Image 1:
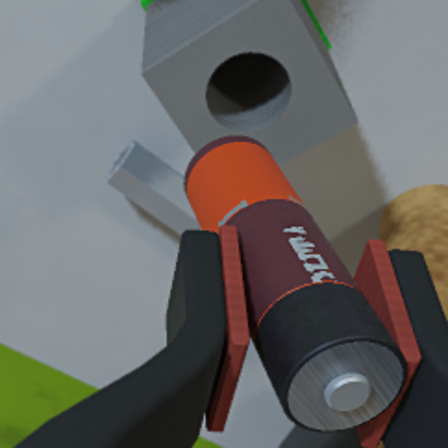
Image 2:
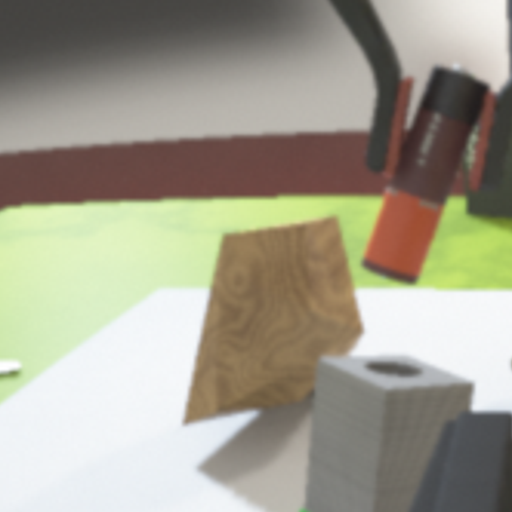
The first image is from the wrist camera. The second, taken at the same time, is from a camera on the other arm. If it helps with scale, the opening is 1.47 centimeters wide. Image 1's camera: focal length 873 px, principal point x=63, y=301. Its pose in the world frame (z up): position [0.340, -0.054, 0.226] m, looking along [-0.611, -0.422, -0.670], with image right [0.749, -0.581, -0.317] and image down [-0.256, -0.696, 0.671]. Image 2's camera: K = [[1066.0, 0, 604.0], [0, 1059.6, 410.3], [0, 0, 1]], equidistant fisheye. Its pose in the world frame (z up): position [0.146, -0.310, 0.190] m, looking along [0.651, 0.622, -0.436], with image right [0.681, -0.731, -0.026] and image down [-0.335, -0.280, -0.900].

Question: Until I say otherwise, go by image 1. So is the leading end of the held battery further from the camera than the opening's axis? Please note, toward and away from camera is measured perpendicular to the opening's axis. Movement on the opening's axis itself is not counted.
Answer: Yes

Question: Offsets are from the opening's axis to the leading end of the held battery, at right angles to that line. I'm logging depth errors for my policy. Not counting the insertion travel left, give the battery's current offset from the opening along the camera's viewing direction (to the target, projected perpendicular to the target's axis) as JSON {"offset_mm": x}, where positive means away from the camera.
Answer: {"offset_mm": 3.3}

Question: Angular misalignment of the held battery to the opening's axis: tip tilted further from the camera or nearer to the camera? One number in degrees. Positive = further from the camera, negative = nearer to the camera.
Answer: -4
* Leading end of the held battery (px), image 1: x=228, y=176
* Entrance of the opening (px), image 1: x=248, y=93
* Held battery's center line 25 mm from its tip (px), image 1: x=276, y=264
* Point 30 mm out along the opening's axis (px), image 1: x=262, y=170
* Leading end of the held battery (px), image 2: x=388, y=275
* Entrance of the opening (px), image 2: x=393, y=368
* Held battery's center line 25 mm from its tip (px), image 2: x=424, y=175
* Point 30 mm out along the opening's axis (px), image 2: x=409, y=247
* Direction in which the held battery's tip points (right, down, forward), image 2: [-0.36, 0.91, 0.20]
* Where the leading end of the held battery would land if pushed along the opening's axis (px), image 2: x=376, y=371
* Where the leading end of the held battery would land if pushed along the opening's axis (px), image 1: x=221, y=116
